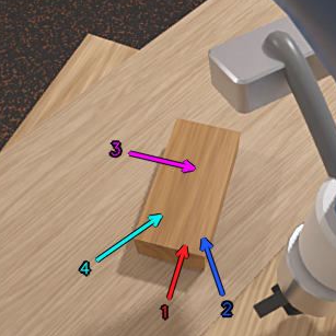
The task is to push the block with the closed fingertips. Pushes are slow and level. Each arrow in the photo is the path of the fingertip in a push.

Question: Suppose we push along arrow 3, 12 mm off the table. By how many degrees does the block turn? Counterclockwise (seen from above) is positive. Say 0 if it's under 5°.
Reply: -35
